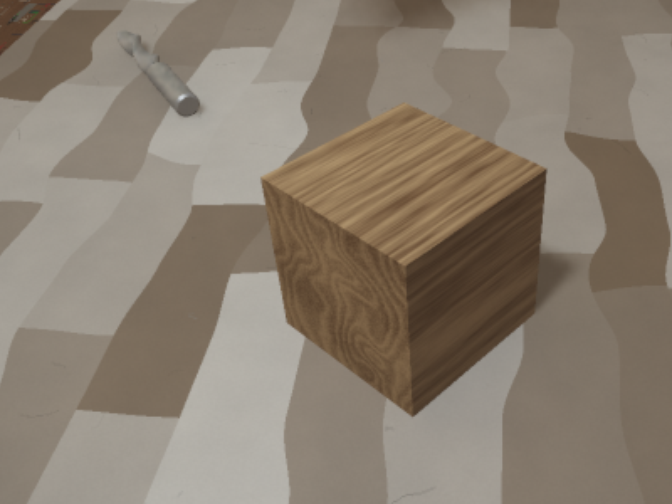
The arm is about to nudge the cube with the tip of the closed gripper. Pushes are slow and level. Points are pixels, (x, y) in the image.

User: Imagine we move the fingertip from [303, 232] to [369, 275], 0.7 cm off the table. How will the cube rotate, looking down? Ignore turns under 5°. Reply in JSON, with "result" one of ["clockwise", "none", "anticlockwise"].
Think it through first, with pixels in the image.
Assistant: In the image, it goes mostly right.
The center of mass is at [408, 250]. Projected to the push's height, it's at [410, 302].
The push's line passes through the center of mass.
Pushing right, through the center of mass, slides it with almost no turn.
Answer: {"result": "none"}
